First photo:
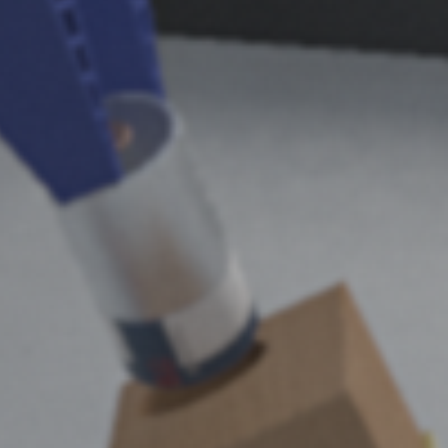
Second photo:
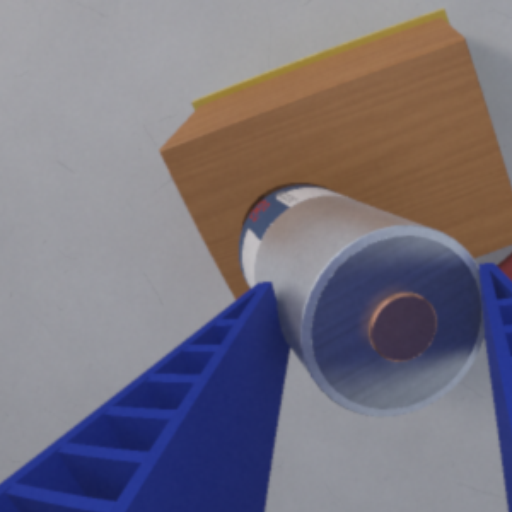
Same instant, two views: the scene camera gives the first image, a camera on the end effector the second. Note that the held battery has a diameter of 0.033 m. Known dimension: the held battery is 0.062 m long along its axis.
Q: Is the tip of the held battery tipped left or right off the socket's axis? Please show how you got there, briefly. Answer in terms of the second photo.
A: Tip at (302, 249)
50 mm back along its center line: (376, 307)
If it were straight, that would be at (284, 380)
The difference has a component of 79.5 px right
At about 5.65 px/mm, that's 79.5 / 5.65 = 14.1 mm
Its back end leans asin(14.1 / 50) = 16° that way, so its tip points left
=> left
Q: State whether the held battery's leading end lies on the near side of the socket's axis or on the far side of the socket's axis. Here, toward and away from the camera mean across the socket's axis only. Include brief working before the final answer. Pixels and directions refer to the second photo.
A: The second photo: tip at (302, 249), socket at (302, 240)
The first photo: tip at (190, 338), socket at (201, 378)
Let g be the gap along the axis, d the offset away from the second photo's camera, and s the offset to the right in the second photo
s ≈ 0.3 mm
In the second photo it looks 2.3 mm out along the axis: 0.47 g + 0.88 d = 2.3
In the first photo it looks 9.3 mm out along the axis: 0.96 g + 0.18 d - 0.2 s = 9.3
Solving: g = 10.3 mm, d = -2.9 mm
=> near side
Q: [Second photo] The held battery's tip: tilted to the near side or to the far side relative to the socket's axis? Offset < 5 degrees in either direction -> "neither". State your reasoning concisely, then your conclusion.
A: Tip at (302, 249)
50 mm back along its center line: (376, 307)
If it were straight, that would be at (284, 380)
The difference has a component of 69.7 px to the near side
At about 4.39 px/mm, that's 69.7 / 4.39 = 15.9 mm
Its back end leans asin(15.9 / 50) = 19° that way, so its tip points to the far side
=> far side
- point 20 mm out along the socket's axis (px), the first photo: (163, 304)
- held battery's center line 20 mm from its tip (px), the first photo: (164, 276)
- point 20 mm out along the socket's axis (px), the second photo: (296, 279)
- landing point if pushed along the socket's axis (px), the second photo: (305, 231)
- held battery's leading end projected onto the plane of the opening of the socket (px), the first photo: (210, 376)
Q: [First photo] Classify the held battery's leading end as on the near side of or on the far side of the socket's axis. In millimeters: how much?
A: 2.1 mm to the near side
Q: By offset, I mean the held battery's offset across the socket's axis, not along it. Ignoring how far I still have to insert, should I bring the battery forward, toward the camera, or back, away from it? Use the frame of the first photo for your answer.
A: I should bring it back.
